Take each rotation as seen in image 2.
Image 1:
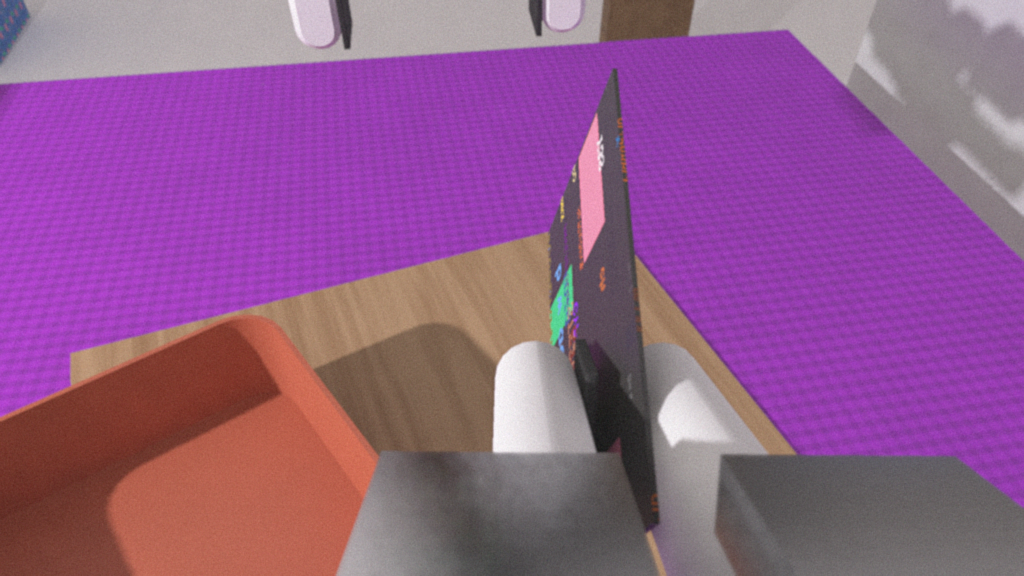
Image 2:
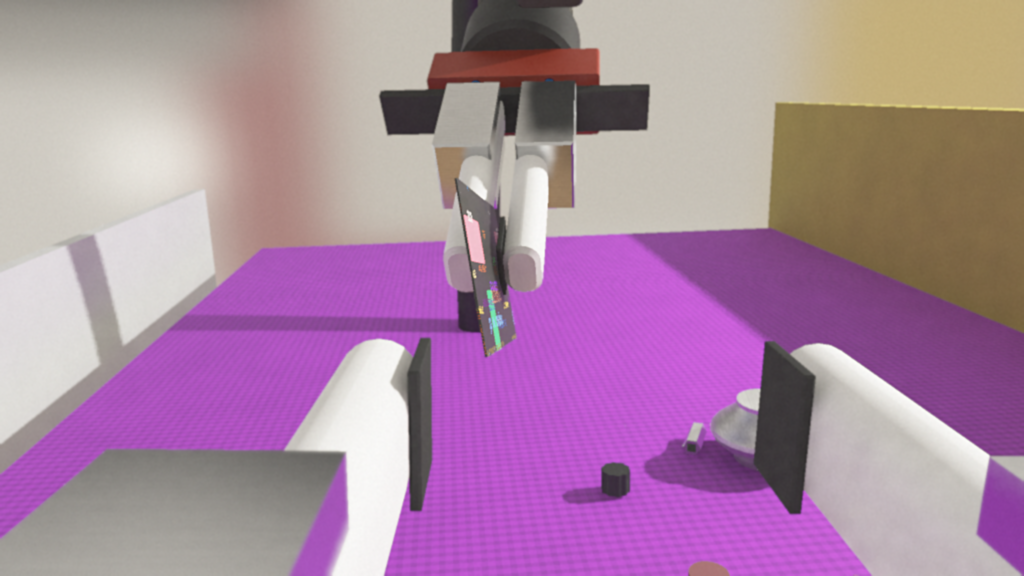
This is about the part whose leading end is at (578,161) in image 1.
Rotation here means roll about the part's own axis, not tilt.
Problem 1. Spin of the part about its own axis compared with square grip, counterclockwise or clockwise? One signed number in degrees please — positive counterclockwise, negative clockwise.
10
